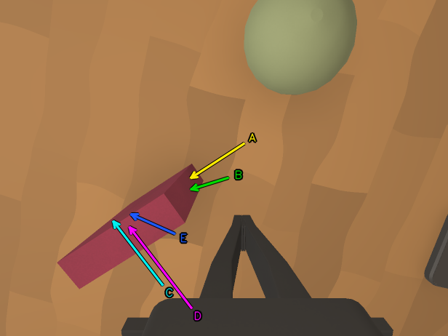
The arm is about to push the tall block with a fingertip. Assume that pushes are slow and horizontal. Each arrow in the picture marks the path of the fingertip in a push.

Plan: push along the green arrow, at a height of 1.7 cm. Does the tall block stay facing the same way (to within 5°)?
Yes
